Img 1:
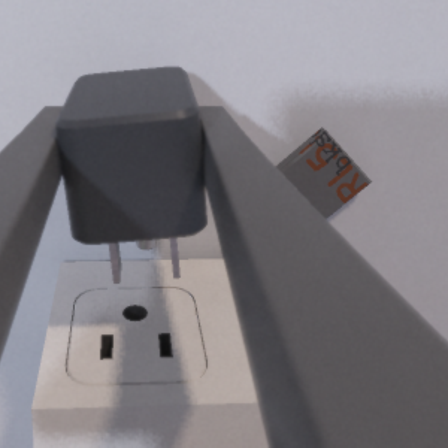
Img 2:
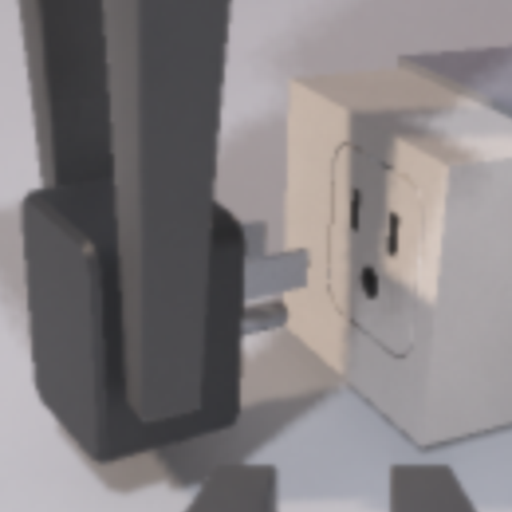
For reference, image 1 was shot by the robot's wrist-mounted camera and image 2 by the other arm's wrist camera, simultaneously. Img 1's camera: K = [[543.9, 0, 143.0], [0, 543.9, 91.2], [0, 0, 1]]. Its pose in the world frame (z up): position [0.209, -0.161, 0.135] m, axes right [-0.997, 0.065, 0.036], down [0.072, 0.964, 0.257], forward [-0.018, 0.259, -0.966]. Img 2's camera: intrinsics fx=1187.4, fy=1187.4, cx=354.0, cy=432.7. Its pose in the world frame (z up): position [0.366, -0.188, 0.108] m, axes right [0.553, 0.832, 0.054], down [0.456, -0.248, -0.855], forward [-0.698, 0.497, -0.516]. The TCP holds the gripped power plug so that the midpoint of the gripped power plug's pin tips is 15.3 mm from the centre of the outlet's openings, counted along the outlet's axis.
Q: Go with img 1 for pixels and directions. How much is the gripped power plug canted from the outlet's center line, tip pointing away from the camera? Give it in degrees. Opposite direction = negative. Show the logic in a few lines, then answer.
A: Tip at (146, 259)
30 mm back along its center line: (133, 135)
If it were straight, that would be at (147, 134)
The difference has a component of 0.4 px towards the camera
At about 1.58 px/mm, that's 0.4 / 1.58 = 0.3 mm
Its rear end leans asin(0.3 / 30) = 1° that way, so its tip points away from the camera
=> +1

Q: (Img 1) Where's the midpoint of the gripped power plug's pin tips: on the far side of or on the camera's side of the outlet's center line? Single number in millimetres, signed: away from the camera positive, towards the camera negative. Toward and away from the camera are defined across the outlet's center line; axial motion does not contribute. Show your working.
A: Img 1: tip at (146, 259), outlet at (135, 329)
Img 2: tip at (284, 280), outlet at (371, 250)
Let g be the gap along the axis, d the offset away from img 1's camera, and s the offset to the right in img 1
s ≈ 2.5 mm
In img 1 it looks 14.4 mm out along the axis: 0.78 g + 0.62 d - 0.01 s = 14.4
In img 2 it looks 2.4 mm across the axis (down is positive): 0.89 d - 0.46 s = 2.4
Solving: g = 15.3 mm, d = 4.0 mm
=> +4.0

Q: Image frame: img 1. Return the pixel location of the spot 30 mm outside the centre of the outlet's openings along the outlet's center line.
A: (135, 208)

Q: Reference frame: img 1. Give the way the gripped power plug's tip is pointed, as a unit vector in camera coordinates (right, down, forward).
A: [0.10, 0.96, 0.26]

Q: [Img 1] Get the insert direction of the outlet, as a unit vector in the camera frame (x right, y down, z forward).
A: [0.00, 0.97, 0.26]

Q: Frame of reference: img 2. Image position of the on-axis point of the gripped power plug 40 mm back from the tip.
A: (59, 331)

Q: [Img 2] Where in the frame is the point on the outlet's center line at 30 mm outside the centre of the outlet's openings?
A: (209, 278)

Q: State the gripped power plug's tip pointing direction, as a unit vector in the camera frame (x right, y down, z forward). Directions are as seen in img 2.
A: [0.81, -0.26, 0.52]

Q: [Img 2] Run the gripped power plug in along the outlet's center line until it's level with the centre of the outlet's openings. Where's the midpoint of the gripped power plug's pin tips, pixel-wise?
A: (362, 266)

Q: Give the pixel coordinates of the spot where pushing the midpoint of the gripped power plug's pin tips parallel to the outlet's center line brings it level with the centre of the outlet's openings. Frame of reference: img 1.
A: (146, 318)

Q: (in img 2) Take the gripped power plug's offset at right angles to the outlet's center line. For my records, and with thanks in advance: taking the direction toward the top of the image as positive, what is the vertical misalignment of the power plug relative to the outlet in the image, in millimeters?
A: -2.4 mm

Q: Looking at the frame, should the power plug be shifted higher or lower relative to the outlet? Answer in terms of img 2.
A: Higher
